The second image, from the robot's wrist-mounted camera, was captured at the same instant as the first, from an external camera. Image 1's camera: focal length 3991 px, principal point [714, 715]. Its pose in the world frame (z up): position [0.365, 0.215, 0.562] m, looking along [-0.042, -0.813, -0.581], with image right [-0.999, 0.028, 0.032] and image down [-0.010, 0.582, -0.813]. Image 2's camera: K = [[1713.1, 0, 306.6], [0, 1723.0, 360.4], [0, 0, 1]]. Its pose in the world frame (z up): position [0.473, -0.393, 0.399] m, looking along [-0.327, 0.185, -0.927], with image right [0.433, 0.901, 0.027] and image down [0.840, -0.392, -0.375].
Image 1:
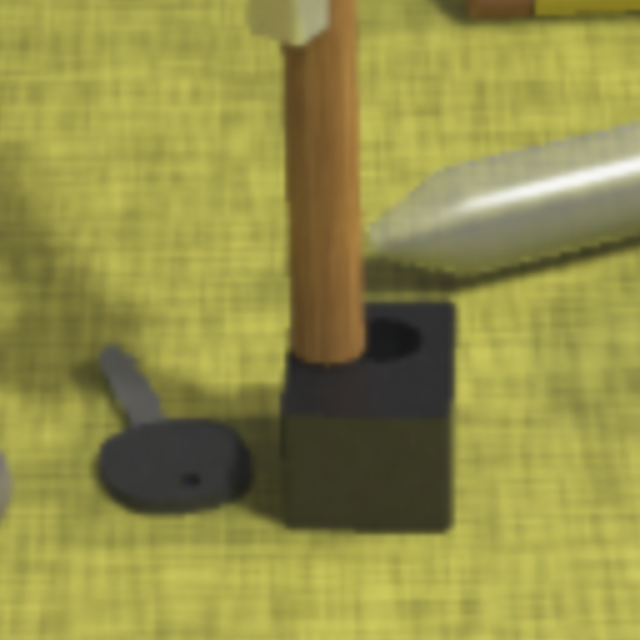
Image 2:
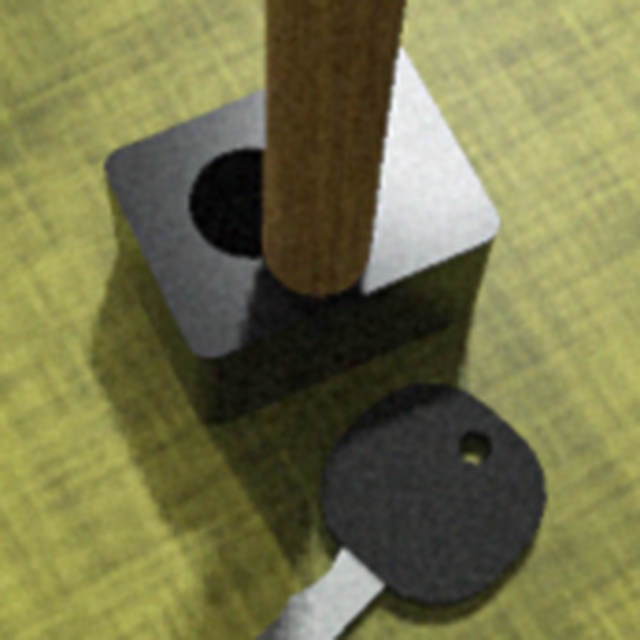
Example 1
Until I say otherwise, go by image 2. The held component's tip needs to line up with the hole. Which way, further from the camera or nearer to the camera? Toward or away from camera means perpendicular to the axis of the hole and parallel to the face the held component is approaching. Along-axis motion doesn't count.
Further
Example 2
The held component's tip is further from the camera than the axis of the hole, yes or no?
No
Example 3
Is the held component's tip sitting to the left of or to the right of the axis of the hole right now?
Right
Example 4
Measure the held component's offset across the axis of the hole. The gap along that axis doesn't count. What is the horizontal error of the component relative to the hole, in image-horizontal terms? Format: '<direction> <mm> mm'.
right 7.5 mm
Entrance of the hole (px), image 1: [380, 339]
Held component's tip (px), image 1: [327, 345]
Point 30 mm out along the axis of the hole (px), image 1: [377, 176]
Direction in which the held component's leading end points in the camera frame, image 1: [-0.03, 0.81, 0.58]
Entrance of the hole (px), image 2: [251, 202]
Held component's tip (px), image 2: [317, 245]
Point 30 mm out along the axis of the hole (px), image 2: [250, 57]
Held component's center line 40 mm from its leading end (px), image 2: [332, 46]
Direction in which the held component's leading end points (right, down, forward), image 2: [-0.03, 0.37, 0.93]
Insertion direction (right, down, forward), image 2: [-0.03, 0.37, 0.93]
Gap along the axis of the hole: 1.2 mm
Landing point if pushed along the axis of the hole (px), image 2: [317, 250]
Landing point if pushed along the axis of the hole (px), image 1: [327, 352]
